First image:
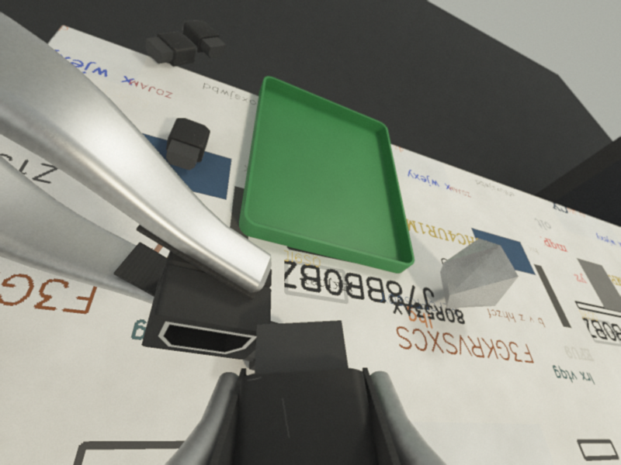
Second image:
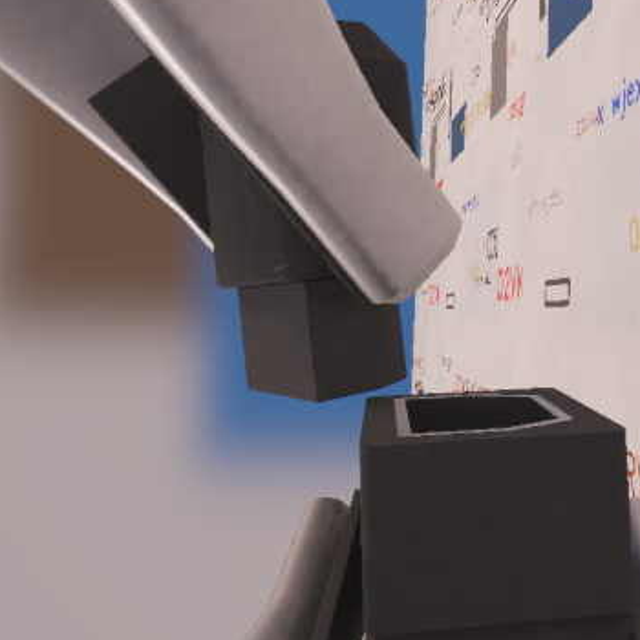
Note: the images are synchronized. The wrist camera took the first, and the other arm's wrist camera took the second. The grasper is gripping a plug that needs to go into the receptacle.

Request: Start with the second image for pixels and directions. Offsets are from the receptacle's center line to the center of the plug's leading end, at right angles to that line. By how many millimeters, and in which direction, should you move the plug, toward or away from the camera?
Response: 22.2 mm toward the camera
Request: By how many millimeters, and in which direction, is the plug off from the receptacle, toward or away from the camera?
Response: 22.2 mm away from the camera
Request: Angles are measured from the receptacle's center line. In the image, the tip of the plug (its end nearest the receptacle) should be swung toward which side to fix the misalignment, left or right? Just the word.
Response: left
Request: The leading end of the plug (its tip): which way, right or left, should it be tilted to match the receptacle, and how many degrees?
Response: Left, 5°
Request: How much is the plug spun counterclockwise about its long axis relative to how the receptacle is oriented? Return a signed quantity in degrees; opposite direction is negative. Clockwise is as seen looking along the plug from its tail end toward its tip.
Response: 28
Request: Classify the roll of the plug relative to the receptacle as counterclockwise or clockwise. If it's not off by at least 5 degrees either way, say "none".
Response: counterclockwise
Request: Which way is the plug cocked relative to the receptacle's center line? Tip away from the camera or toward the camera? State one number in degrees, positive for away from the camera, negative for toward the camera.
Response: 2
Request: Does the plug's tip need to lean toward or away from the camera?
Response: It needs to lean toward the camera.
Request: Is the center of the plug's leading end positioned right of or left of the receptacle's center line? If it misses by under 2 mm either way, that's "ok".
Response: left
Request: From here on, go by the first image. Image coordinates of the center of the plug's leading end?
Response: (299, 334)
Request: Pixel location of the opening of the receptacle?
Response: (205, 340)
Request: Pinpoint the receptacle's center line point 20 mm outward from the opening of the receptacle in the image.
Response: (194, 416)
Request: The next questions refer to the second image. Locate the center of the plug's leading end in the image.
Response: (330, 385)
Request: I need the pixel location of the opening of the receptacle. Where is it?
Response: (476, 410)
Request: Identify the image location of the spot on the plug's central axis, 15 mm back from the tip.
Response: (317, 269)
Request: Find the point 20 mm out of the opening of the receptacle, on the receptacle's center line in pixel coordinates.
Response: (469, 219)
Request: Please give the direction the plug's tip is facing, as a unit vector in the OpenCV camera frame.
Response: [0.12, 0.99, -0.05]
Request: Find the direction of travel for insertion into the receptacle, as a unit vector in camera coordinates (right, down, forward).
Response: [0.04, 0.99, -0.10]
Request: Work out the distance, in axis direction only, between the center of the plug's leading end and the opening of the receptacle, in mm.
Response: 0.9 mm
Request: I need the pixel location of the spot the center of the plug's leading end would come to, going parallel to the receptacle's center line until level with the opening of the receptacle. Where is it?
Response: (330, 392)
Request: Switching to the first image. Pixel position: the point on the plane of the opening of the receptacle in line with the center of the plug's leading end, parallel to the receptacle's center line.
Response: (299, 331)
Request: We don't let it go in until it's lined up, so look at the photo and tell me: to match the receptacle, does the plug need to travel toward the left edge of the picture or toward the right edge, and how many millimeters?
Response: Toward the left edge, 26.6 mm
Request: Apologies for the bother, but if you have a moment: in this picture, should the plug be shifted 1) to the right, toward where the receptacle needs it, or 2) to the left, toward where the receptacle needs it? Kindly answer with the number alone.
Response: 2
